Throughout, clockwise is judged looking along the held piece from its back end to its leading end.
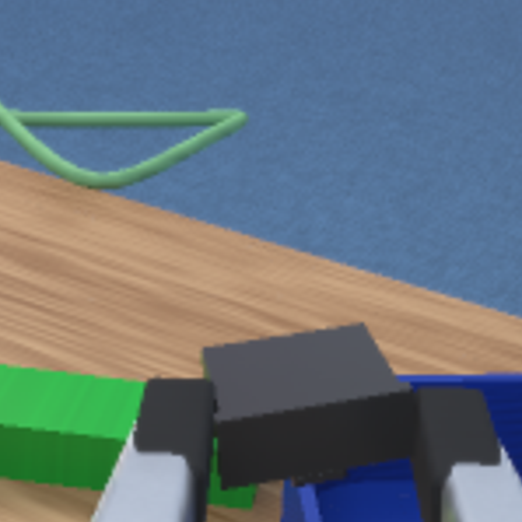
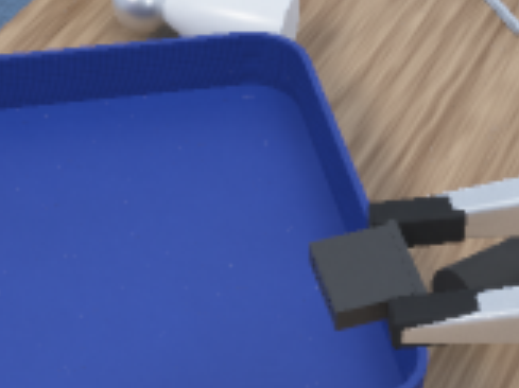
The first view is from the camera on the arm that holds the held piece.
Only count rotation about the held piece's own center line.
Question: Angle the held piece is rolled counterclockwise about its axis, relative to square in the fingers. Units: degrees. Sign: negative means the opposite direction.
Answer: 6.8
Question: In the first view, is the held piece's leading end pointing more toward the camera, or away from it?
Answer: away
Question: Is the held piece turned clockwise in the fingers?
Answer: no
